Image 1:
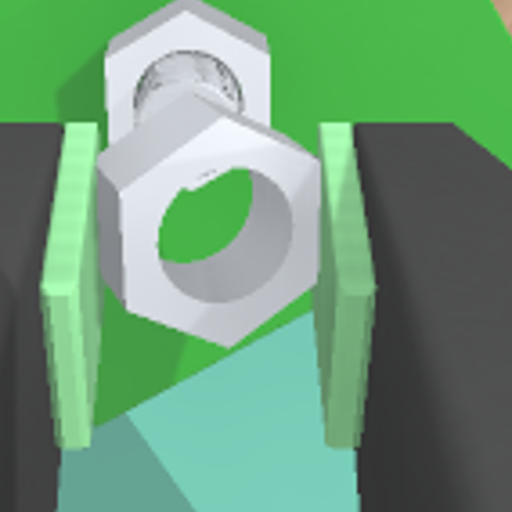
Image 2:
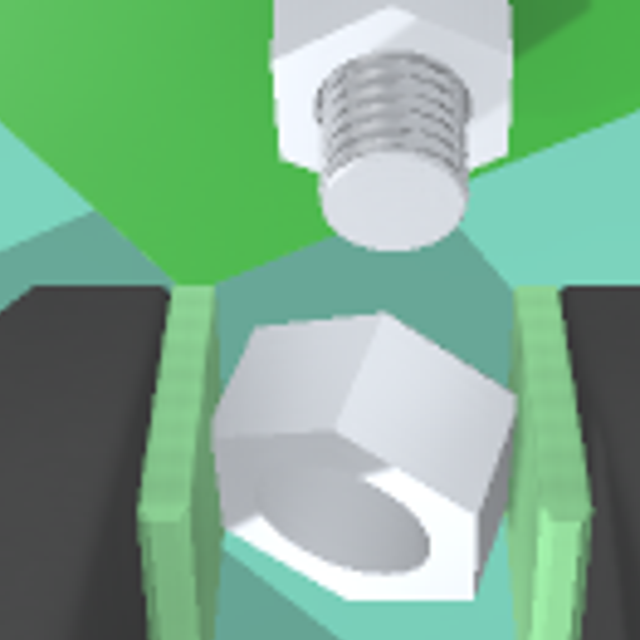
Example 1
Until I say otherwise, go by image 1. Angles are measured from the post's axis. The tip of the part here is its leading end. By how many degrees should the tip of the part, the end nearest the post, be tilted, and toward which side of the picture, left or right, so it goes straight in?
19° to the right

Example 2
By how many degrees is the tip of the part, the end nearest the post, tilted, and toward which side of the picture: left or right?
19° to the left

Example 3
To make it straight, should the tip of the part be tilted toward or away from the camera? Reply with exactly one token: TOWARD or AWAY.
TOWARD
